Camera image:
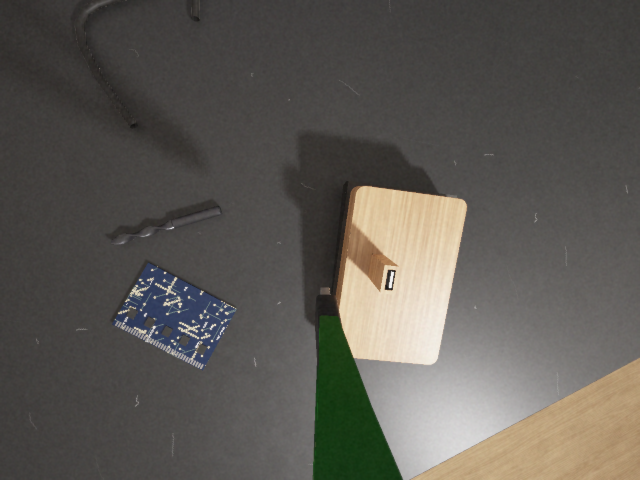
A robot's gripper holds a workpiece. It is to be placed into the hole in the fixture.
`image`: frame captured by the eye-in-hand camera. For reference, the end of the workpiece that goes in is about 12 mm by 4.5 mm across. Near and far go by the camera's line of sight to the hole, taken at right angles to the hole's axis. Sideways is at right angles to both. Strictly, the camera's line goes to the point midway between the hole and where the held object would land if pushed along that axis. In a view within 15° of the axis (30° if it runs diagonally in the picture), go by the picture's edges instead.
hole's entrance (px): [390, 280]
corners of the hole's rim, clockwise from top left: [387, 269], [396, 270], [392, 290], [384, 289]
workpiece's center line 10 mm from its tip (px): [325, 307]
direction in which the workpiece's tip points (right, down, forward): [-0.05, -0.31, 0.95]
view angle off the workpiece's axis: 28 degrees
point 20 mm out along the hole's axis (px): [400, 290]
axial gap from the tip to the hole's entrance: 20.6 mm
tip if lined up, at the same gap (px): [401, 290]
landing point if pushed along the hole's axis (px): [321, 286]
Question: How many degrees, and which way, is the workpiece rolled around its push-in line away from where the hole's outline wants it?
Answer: 5° counterclockwise.
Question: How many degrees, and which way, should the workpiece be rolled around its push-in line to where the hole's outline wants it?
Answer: 5° clockwise.
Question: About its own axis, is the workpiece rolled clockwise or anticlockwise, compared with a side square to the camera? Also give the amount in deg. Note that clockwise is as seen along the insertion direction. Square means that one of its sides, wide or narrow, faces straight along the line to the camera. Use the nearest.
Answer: 10 degrees clockwise
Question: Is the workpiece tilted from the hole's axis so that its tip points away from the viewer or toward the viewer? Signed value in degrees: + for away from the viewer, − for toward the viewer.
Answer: -7
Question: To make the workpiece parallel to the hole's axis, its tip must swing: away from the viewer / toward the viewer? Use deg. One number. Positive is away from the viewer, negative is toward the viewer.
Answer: 7
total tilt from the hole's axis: 9 degrees
